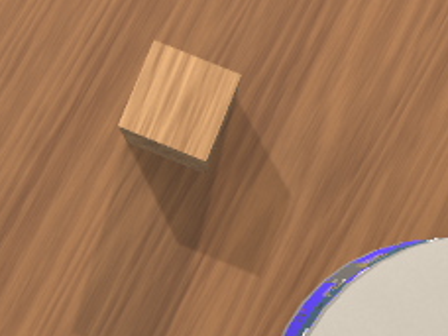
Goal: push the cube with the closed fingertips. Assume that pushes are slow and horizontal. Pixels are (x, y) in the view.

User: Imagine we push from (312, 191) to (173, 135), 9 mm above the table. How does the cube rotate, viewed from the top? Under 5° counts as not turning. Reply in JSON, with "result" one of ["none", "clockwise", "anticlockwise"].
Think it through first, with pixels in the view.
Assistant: In the view, it goes mostly left.
The center of mass is at (180, 110).
The push's line passes below the center of mass.
Pushing left, below the center of mass, turns it clockwise.
Answer: {"result": "clockwise"}
